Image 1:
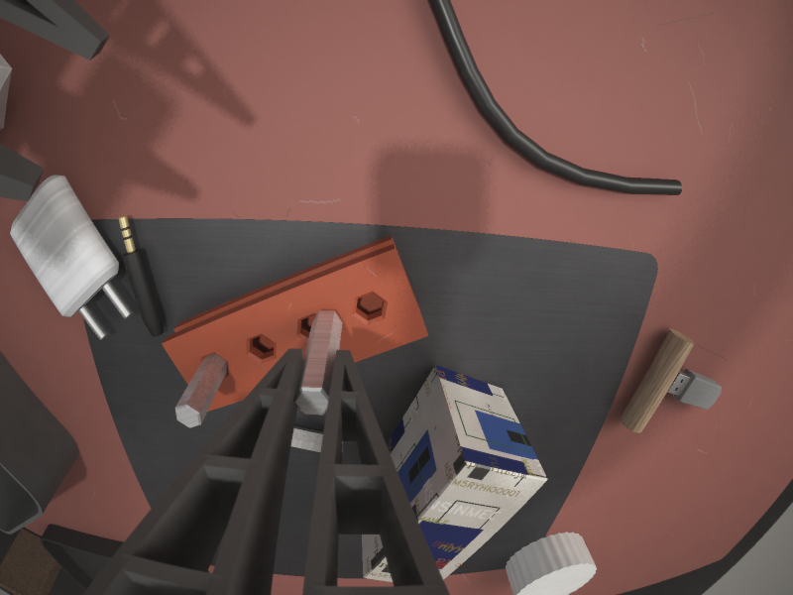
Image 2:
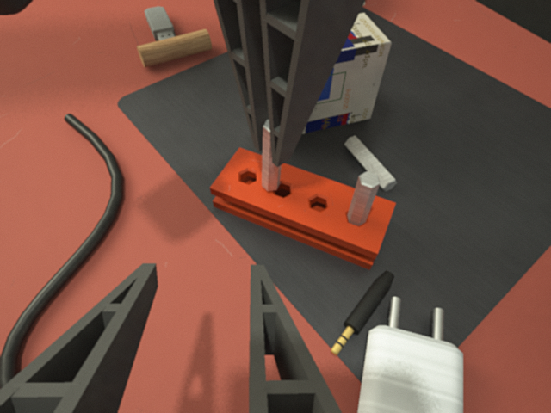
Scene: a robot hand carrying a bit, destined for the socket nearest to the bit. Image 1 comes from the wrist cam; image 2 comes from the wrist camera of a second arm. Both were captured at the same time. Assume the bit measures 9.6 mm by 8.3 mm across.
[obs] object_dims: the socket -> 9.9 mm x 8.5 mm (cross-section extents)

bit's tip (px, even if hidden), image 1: (327, 321)
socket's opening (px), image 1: (313, 329)
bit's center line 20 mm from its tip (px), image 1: (321, 355)
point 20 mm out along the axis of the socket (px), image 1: (306, 362)
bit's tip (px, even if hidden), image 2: (270, 184)
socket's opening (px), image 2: (282, 189)
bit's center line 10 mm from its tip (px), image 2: (271, 172)
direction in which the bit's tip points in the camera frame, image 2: [-0.05, 0.57, 0.82]
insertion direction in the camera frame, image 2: [-0.01, 0.57, 0.82]
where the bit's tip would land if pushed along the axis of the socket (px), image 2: (270, 187)
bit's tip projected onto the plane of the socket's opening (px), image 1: (328, 319)
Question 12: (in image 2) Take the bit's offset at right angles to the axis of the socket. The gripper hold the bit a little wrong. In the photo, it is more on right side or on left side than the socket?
Left side
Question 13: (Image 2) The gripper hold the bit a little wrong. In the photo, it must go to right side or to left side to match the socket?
Right side
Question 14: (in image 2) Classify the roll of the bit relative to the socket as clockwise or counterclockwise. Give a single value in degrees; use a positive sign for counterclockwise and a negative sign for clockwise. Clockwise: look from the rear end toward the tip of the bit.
-23.2
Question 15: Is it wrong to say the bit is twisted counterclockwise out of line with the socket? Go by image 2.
Yes
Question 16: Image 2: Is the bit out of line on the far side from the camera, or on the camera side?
On the far side from the camera, 1.0 mm.
